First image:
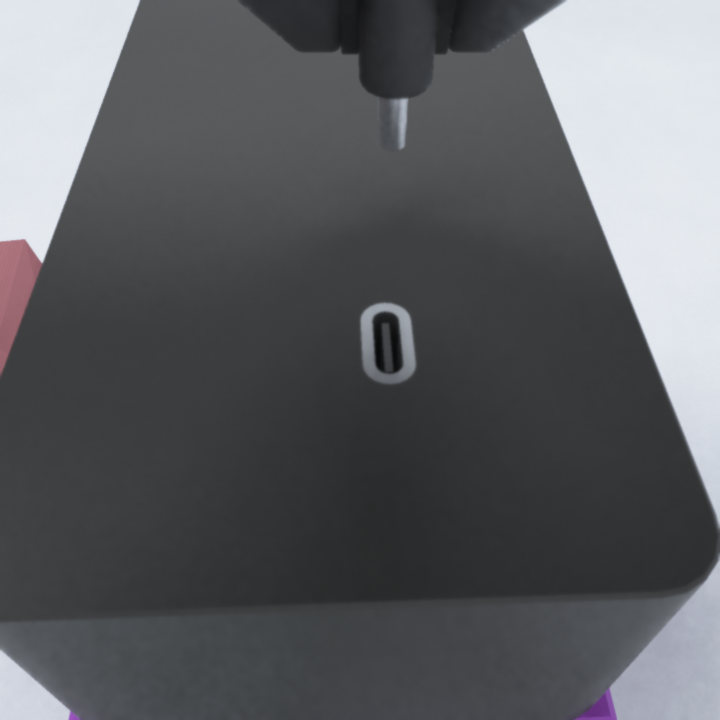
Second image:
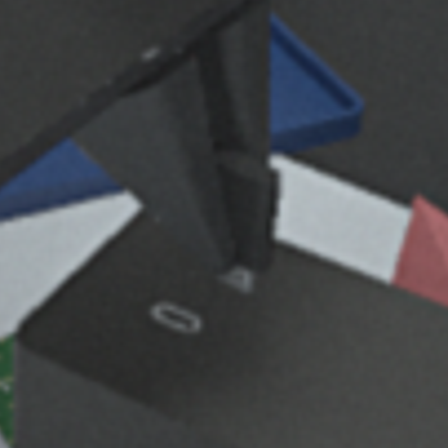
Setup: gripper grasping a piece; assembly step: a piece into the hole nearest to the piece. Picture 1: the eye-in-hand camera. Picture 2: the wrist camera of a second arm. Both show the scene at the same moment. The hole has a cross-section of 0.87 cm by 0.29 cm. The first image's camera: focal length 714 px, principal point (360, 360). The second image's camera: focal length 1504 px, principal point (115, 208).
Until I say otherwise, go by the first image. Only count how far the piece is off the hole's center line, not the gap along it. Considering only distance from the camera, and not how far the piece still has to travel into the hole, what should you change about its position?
Move it closer to the camera

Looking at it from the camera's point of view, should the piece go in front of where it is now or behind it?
front

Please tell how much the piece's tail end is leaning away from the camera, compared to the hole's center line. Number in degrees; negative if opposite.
0

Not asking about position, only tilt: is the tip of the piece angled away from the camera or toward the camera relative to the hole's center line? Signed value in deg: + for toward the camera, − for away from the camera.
0

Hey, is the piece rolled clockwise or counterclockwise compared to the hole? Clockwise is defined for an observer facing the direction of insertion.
Clockwise

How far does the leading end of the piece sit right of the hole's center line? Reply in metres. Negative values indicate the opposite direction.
-0.0005
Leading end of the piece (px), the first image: (391, 128)
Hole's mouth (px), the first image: (387, 341)
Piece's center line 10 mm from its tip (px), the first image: (395, 24)
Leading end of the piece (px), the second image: (234, 283)
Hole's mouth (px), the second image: (176, 317)
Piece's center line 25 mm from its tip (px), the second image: (245, 186)
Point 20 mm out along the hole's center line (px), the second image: (183, 245)
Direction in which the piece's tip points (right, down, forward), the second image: [-0.04, 0.80, 0.60]
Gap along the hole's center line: 0.0165 m
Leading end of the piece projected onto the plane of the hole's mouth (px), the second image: (227, 342)
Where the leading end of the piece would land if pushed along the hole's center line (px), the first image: (386, 257)
